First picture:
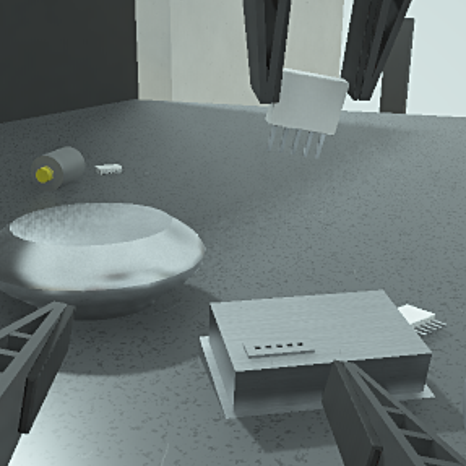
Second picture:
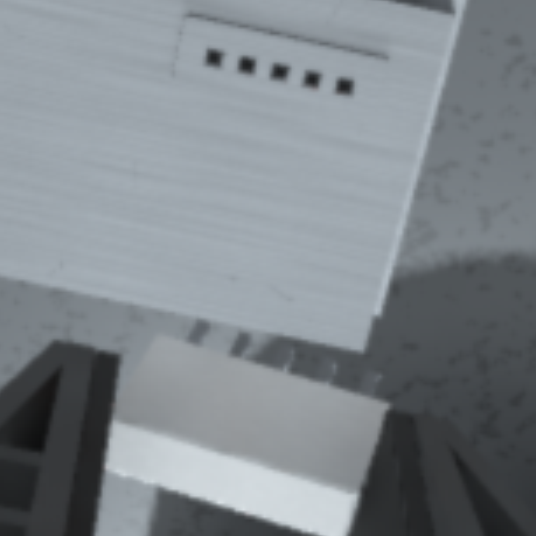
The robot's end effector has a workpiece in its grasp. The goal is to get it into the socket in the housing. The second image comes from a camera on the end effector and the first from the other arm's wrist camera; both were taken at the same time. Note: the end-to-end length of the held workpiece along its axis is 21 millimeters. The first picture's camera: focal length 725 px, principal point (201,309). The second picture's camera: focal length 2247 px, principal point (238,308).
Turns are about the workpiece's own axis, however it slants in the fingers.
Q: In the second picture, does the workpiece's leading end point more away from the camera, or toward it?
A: away
